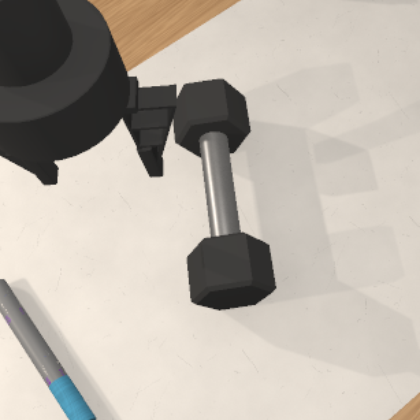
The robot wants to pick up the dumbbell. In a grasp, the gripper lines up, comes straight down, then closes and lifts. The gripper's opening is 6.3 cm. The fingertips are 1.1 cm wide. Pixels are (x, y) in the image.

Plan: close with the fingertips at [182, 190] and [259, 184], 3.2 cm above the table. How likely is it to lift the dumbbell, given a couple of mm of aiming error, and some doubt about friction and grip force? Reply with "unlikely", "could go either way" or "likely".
could go either way
